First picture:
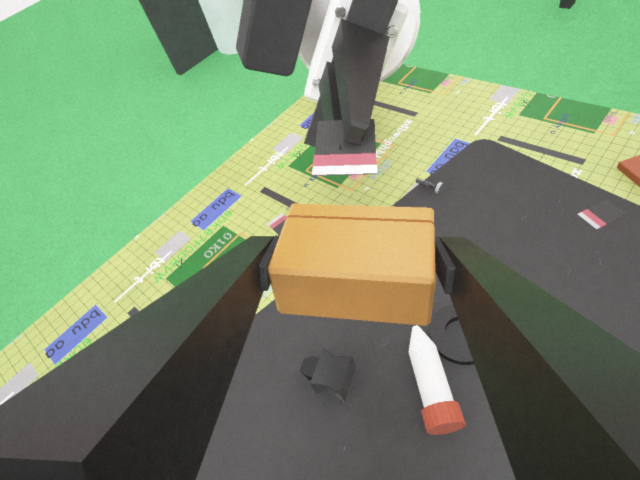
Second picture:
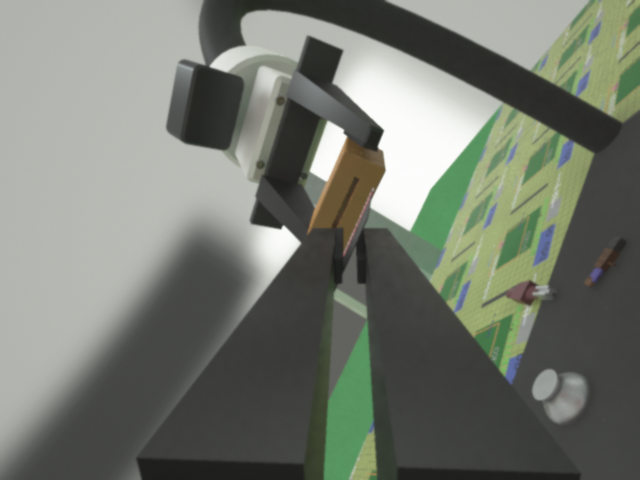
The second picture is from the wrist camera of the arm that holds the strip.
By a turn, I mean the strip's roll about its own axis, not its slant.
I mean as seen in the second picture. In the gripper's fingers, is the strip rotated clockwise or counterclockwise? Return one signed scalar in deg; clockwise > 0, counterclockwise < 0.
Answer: 22.9

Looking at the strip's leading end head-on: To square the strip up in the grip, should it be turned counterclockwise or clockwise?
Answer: Clockwise

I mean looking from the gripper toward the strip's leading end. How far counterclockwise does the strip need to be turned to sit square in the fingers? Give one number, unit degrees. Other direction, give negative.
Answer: 22.9
